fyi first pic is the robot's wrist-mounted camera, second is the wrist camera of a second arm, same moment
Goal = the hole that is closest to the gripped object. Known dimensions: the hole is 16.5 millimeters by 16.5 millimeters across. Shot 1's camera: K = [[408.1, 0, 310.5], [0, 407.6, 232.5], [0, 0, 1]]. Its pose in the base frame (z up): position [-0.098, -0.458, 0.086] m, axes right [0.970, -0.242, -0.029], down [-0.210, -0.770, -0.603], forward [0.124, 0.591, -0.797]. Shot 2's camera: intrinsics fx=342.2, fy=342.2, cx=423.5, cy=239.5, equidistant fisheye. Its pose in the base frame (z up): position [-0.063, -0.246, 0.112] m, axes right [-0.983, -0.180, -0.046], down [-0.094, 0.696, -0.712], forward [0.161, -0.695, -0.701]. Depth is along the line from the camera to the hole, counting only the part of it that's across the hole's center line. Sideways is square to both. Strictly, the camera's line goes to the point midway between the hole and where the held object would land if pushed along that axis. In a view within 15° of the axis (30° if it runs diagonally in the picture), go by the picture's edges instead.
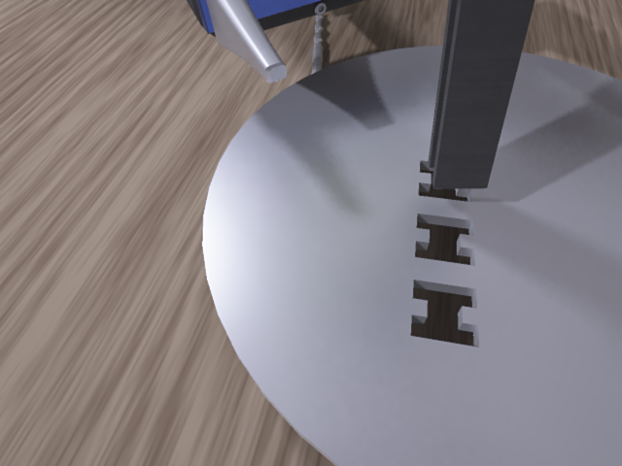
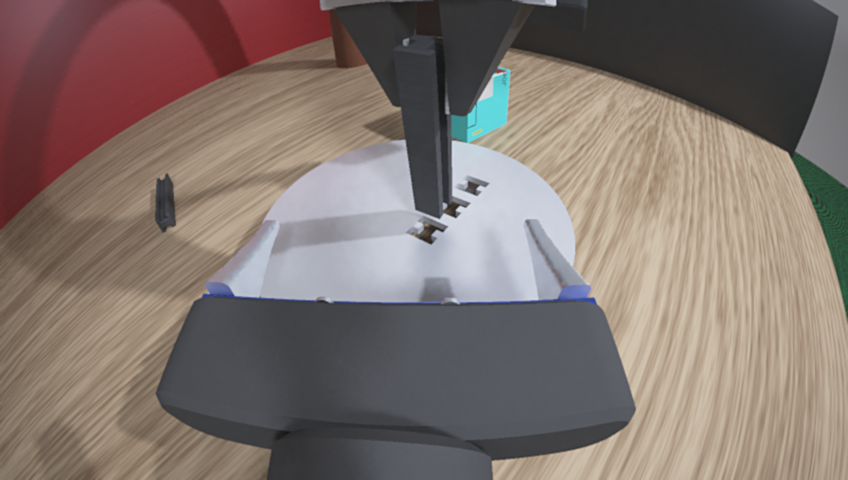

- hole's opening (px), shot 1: (444, 180)
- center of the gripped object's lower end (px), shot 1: (455, 175)
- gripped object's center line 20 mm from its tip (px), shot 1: (467, 113)
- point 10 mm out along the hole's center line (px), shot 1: (452, 157)
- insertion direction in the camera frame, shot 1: [0.03, 0.60, 0.80]
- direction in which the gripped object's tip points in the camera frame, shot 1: [0.08, 0.74, 0.67]
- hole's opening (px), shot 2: (427, 229)
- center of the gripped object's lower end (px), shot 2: (434, 205)
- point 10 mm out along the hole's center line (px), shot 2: (426, 215)
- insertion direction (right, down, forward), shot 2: [0.05, 0.71, 0.70]
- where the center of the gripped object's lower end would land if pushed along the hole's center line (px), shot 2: (434, 220)
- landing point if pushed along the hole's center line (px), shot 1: (447, 198)
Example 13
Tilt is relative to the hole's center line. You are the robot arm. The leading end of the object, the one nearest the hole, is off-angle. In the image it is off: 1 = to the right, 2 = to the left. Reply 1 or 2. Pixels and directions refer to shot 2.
1
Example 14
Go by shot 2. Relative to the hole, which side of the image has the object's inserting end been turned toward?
Right
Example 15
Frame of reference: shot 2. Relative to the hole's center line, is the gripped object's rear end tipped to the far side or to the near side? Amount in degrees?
11° to the near side
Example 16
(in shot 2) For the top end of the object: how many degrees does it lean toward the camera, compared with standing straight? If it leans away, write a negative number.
+11°
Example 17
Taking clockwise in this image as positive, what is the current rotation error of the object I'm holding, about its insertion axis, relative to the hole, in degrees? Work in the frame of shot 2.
-6°
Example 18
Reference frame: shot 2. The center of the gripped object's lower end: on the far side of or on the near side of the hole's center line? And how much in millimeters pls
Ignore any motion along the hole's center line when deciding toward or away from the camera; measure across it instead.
7 mm to the far side
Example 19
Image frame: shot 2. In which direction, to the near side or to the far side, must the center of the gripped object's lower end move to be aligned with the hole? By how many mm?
7 mm to the near side
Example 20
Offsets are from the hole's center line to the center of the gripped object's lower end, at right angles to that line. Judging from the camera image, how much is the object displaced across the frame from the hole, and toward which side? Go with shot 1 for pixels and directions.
3 mm toward the right
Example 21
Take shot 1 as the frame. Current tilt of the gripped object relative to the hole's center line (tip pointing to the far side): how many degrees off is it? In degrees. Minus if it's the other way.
-8
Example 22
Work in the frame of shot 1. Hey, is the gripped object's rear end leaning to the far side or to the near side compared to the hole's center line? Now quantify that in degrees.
8° to the far side
